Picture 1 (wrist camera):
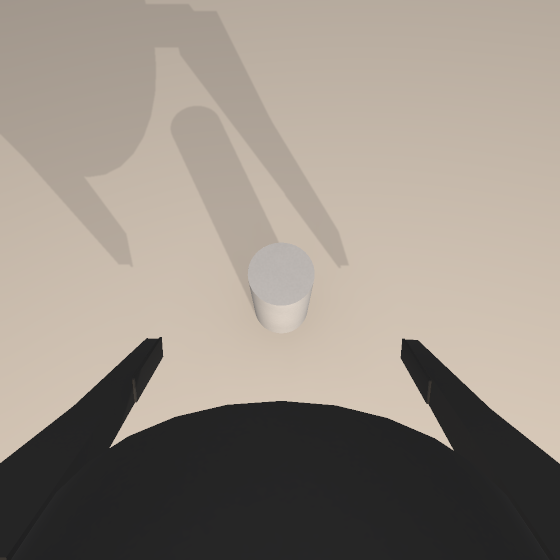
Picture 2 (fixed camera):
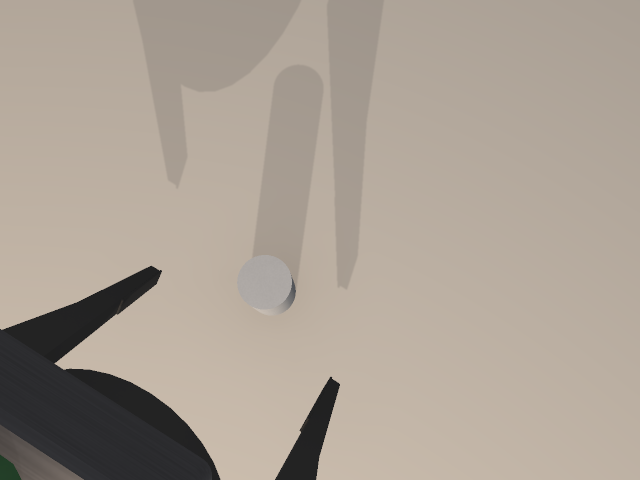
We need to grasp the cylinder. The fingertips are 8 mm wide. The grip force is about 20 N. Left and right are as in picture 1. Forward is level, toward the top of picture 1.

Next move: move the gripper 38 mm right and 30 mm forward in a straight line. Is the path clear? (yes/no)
no
